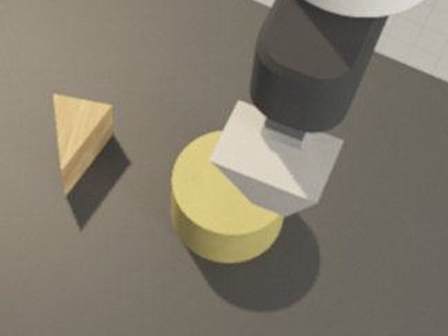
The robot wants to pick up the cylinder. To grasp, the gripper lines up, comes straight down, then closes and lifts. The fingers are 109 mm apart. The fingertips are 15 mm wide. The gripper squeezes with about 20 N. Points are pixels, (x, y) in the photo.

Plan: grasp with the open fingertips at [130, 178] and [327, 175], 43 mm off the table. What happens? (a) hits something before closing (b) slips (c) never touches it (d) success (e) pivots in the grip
c
